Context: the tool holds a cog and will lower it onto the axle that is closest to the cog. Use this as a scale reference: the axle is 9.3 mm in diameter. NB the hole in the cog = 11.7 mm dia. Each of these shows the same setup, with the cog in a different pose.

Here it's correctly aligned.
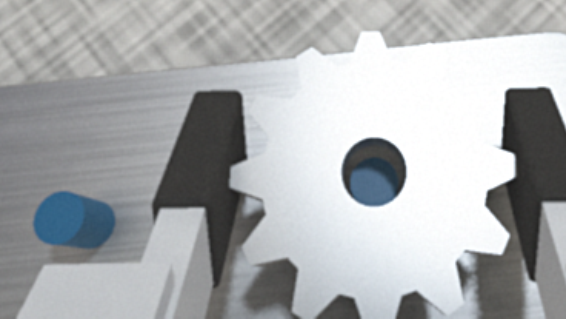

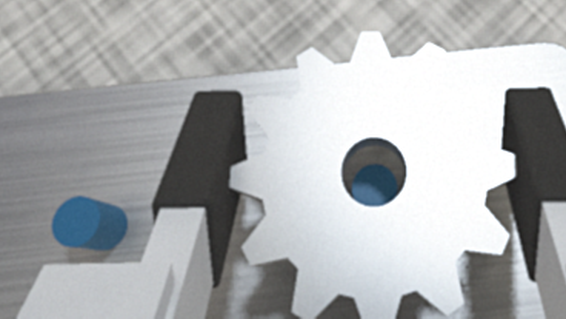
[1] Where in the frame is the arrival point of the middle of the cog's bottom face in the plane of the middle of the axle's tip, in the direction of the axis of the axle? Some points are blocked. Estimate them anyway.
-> (374, 187)

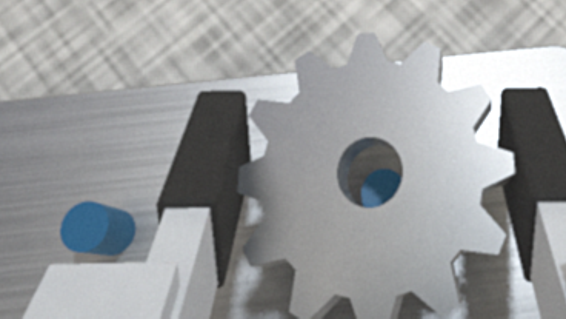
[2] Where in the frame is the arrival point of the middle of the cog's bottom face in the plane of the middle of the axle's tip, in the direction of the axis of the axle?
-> (378, 187)

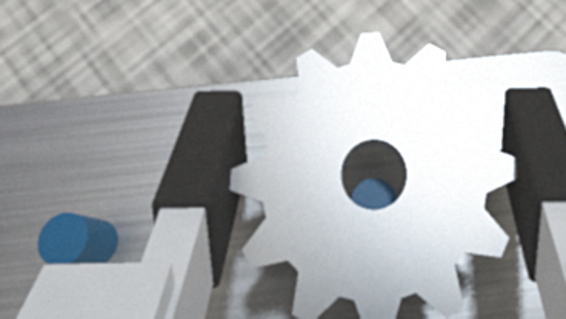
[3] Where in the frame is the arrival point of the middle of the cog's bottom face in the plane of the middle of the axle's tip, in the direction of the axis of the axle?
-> (374, 184)

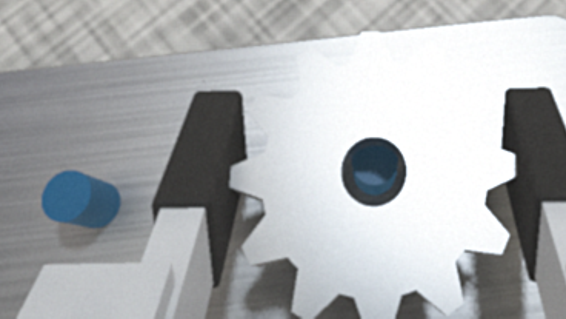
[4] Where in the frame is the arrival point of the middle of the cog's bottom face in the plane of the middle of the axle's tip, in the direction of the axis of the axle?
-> (374, 183)

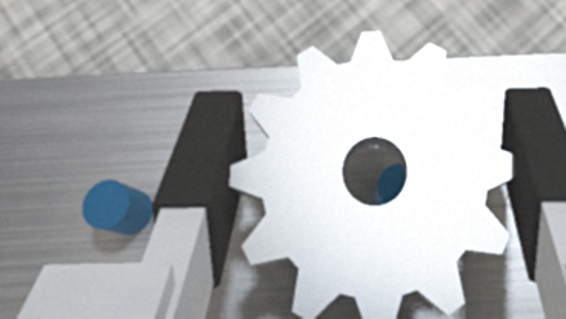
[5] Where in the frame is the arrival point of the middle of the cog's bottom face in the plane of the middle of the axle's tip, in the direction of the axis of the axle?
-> (372, 188)

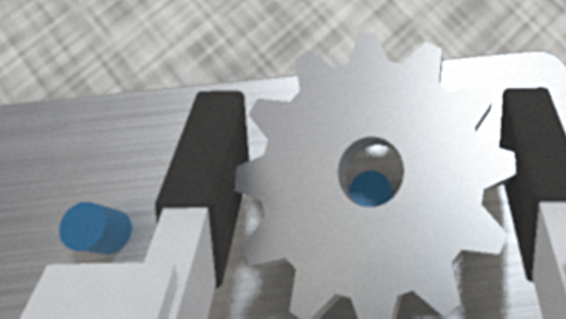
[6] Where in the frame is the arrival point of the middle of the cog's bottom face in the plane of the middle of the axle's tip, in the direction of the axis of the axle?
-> (377, 190)
